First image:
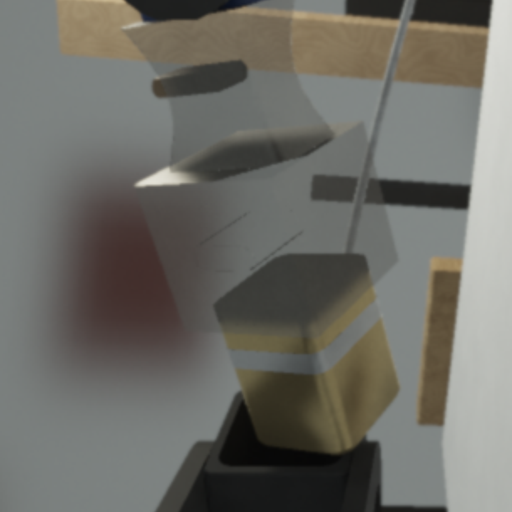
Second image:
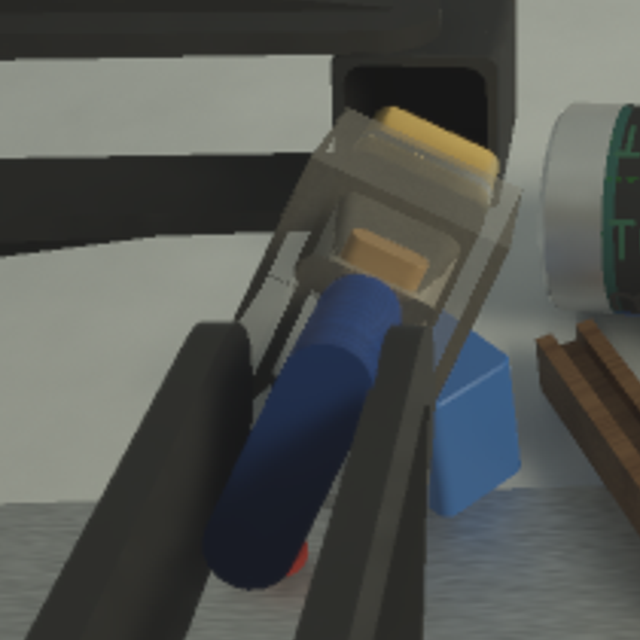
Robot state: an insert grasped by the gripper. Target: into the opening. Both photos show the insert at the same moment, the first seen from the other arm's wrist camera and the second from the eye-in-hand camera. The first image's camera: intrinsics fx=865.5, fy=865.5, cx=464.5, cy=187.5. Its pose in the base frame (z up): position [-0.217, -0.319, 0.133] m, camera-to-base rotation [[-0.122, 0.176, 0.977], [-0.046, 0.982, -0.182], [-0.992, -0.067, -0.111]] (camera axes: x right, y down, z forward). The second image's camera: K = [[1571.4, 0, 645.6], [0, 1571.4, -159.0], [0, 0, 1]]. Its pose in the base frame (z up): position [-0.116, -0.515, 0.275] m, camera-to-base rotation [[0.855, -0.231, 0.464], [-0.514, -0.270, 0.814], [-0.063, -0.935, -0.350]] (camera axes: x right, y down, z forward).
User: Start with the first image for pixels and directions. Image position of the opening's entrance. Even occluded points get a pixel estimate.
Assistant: [289, 427]

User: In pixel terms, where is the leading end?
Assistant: [331, 415]

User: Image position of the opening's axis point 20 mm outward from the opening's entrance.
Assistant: [281, 337]

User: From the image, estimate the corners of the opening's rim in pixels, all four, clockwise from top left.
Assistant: [244, 393], [355, 393], [340, 466], [213, 466]

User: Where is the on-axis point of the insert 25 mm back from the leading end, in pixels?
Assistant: [297, 301]

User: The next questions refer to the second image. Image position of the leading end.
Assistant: [415, 188]

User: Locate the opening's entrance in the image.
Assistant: [416, 132]

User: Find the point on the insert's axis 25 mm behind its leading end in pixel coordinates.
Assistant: [393, 235]

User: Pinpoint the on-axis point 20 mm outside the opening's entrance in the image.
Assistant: [396, 190]

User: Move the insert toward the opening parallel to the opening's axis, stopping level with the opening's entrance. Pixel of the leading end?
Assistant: [417, 180]

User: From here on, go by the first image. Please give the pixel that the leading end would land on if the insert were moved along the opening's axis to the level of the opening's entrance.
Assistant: [332, 427]

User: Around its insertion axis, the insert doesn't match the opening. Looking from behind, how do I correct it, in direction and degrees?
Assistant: Counter-clockwise by 25°

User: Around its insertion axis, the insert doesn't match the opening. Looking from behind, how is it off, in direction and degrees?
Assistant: Clockwise by 25°

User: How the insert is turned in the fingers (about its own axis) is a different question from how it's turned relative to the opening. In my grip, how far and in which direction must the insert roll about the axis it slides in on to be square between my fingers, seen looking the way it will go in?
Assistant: 25° counterclockwise

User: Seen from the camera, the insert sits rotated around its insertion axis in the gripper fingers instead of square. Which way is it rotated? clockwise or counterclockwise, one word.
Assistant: clockwise

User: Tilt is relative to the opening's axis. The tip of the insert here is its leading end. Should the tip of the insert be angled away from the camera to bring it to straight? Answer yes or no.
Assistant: yes

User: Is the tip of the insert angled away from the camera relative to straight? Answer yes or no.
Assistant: no

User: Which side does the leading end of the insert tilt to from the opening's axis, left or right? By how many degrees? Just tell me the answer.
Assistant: right, 11°

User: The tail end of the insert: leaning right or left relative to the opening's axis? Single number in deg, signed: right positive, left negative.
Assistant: -11

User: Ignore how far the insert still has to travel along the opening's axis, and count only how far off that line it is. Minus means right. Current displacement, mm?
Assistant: -8.3 mm
